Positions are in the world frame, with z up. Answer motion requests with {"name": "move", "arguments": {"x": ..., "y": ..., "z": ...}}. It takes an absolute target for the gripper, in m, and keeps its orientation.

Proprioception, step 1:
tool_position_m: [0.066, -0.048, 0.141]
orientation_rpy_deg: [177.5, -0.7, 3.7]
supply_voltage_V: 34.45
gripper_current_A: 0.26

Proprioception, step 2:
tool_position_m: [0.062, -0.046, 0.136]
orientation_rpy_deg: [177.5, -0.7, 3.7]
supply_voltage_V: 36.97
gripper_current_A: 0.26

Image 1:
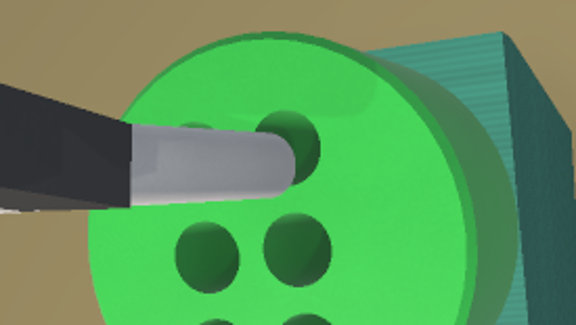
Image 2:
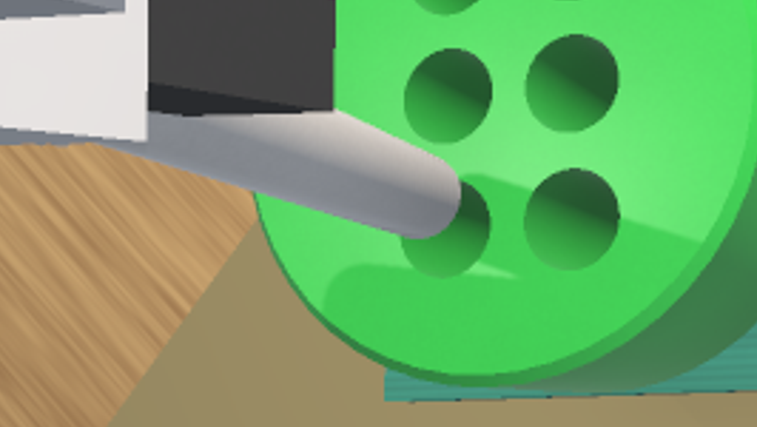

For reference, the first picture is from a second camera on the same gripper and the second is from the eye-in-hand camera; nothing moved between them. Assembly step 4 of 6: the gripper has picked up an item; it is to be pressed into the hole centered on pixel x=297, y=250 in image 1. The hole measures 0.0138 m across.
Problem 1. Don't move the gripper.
{"name": "move", "arguments": {"x": 0.062, "y": -0.046, "z": 0.136}}

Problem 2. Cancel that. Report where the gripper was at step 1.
[0.066, -0.048, 0.141]
